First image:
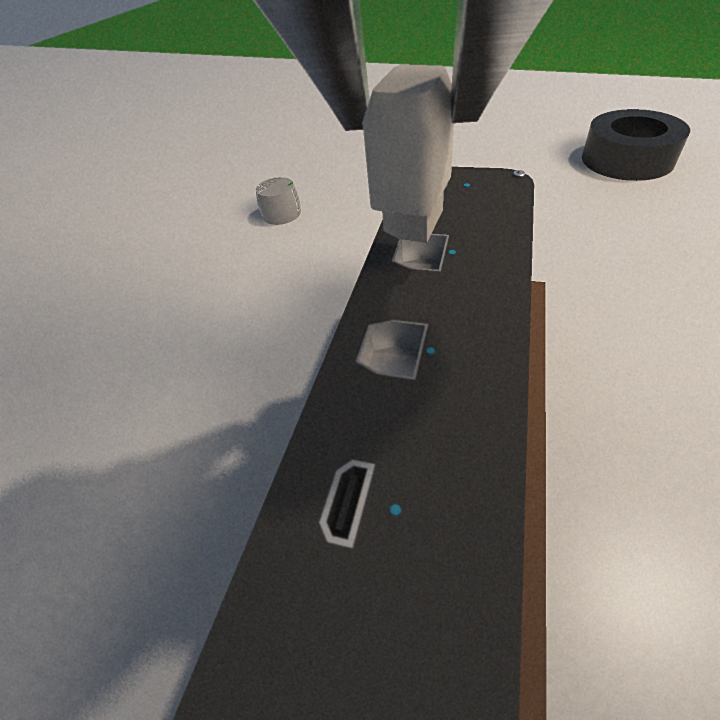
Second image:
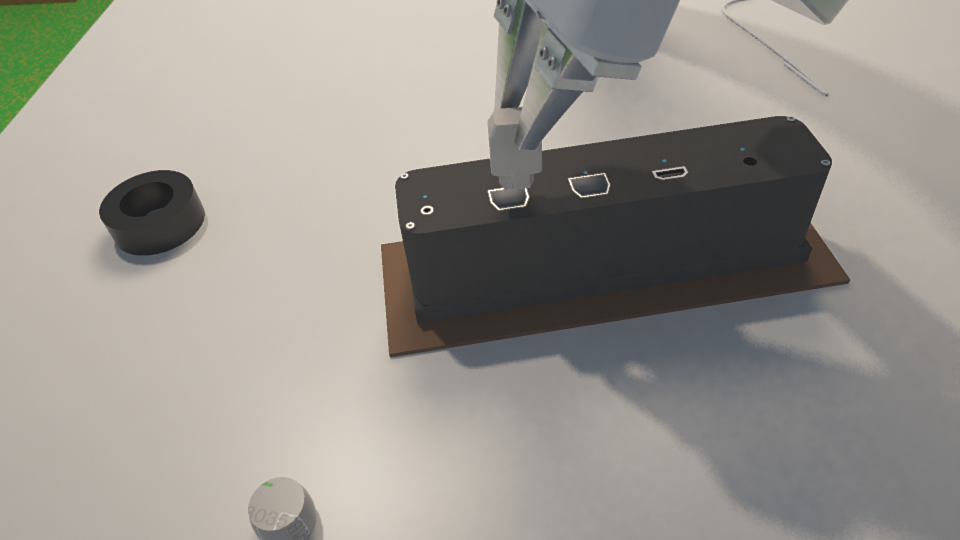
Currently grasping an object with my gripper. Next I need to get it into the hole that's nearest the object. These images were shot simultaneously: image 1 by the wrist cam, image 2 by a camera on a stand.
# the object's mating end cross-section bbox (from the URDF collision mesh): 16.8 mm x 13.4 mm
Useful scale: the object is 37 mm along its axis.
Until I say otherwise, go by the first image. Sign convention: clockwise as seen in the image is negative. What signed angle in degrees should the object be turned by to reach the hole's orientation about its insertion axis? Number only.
6.5
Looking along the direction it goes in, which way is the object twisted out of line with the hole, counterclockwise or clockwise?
It's twisted 6.5° clockwise out of line.
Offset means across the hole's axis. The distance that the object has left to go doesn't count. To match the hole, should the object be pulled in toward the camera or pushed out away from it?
Pushed out
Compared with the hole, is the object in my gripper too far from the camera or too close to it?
It's too close to the camera.
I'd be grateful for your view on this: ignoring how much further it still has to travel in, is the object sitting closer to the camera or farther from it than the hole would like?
closer
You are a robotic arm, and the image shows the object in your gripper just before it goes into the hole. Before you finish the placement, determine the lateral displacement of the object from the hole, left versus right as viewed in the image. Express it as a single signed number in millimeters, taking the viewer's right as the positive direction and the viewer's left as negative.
-2 mm
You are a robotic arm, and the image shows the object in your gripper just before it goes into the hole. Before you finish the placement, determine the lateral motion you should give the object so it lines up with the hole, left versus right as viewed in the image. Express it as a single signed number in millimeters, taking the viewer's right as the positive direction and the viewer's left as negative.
+2 mm
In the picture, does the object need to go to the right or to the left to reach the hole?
It needs to go to the right.
